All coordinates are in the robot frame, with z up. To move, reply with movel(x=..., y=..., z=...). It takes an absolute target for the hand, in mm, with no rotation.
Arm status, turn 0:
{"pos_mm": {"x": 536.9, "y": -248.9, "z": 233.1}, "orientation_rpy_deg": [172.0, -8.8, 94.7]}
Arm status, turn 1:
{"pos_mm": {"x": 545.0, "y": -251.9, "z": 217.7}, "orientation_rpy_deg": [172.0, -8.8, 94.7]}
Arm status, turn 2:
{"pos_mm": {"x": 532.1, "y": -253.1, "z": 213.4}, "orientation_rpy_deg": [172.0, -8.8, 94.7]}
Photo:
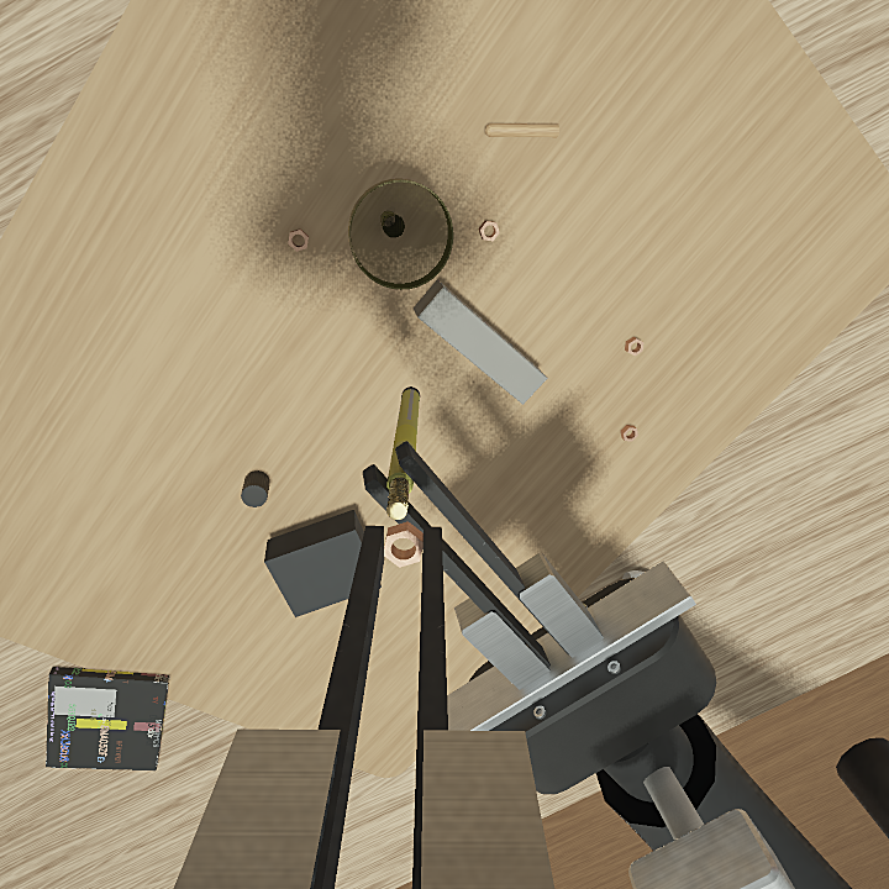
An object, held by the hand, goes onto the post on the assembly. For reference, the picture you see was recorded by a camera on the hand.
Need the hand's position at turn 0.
{"x": 536.9, "y": -248.9, "z": 233.1}

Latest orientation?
[172.0, -8.8, 94.7]
